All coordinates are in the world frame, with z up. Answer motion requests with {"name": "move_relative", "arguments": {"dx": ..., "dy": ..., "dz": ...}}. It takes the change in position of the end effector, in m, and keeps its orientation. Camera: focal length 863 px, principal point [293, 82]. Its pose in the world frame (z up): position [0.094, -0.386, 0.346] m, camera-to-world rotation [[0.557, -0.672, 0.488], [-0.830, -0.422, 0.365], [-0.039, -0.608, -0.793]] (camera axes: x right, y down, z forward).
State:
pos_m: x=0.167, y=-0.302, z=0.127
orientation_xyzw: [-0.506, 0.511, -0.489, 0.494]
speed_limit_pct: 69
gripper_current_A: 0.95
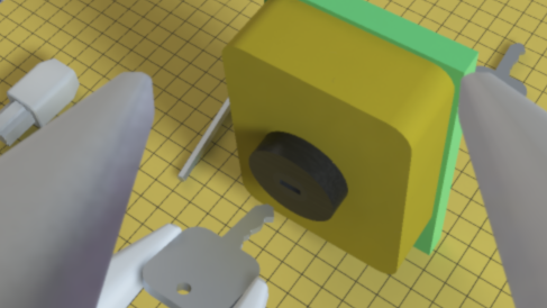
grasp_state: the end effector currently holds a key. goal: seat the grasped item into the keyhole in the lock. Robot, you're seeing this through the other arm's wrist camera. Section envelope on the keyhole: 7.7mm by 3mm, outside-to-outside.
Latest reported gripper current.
0.95 A

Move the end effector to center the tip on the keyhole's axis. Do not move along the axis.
{"name": "move_relative", "arguments": {"dx": 0.000, "dy": 0.001, "dz": -0.006}}
